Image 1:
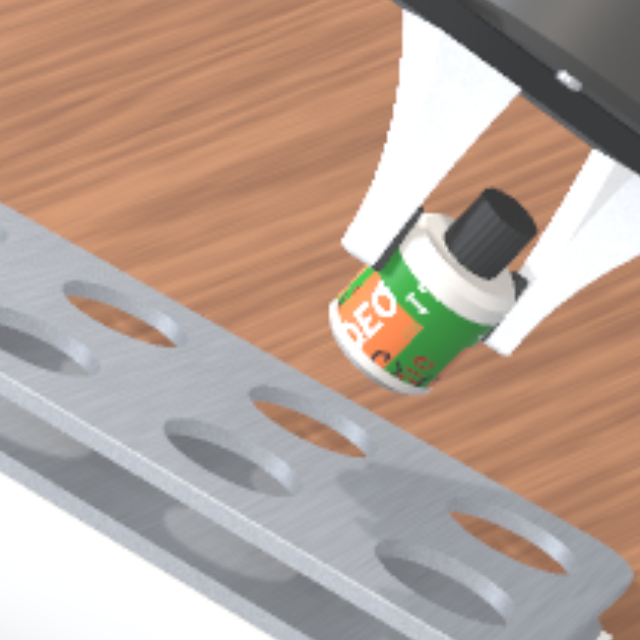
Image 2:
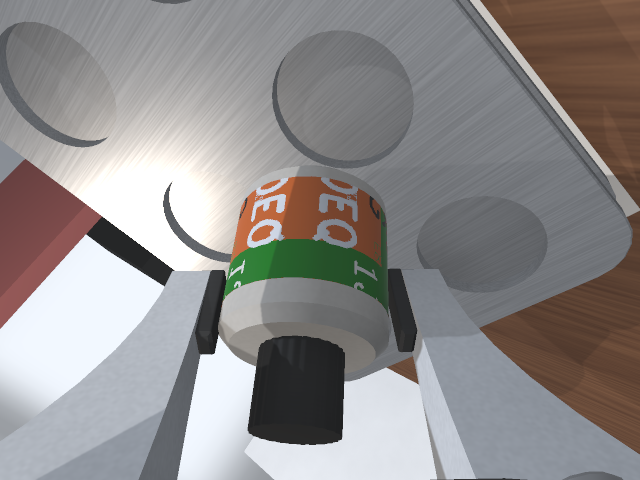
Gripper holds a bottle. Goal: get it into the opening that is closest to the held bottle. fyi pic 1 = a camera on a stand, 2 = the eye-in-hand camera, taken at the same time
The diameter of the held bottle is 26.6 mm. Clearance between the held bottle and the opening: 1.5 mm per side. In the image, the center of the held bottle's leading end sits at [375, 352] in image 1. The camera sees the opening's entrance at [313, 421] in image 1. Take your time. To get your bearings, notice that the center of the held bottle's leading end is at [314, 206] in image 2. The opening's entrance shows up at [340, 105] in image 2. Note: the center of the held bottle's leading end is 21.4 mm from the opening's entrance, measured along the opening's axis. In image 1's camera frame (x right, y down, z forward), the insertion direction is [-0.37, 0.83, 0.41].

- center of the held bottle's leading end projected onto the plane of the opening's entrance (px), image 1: [327, 443]
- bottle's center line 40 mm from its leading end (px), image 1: [510, 213]
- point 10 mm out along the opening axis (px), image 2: [331, 126]

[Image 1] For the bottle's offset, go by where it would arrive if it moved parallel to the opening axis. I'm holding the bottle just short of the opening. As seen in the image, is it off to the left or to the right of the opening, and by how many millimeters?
To the right, 5 mm

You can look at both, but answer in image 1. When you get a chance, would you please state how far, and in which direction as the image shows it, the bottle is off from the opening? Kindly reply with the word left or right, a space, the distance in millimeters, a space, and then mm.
right 5 mm
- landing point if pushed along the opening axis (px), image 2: [335, 152]
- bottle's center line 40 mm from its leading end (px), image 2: [295, 432]

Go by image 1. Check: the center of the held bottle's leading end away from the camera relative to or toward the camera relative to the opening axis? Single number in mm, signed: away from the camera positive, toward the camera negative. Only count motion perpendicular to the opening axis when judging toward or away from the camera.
-10

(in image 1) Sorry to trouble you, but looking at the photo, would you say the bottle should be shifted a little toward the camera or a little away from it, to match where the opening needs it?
away

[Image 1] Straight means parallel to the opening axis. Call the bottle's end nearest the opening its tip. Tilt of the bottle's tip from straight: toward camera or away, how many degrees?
Away, 11°

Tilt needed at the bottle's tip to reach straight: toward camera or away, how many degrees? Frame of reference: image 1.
Toward, 11°

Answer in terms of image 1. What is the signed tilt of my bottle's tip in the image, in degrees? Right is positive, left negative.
-15°

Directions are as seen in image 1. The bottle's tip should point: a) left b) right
b
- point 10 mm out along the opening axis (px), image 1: [334, 379]

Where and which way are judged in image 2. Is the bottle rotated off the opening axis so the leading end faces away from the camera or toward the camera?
toward

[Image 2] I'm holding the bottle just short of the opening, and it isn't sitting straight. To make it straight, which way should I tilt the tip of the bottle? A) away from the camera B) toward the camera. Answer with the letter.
A
